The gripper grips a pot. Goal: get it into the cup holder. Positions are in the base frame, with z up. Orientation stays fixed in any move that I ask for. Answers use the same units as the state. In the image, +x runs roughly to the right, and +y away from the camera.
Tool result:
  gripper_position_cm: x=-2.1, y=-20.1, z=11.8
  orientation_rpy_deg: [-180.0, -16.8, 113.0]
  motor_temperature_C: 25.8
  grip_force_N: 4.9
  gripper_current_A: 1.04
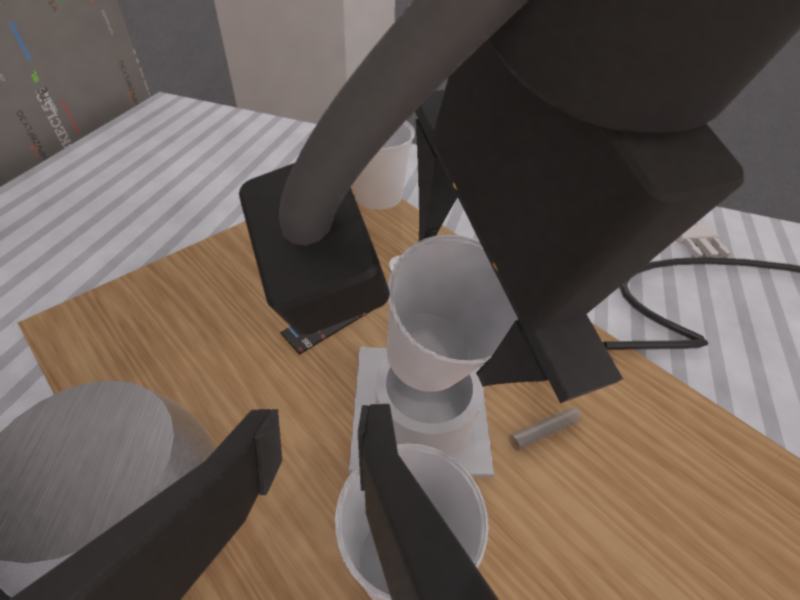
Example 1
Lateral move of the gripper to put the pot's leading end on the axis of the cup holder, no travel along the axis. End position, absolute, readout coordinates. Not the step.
x=-1.9, y=-21.2, z=11.8

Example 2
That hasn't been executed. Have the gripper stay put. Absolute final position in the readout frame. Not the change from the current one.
x=-2.1, y=-20.1, z=11.8
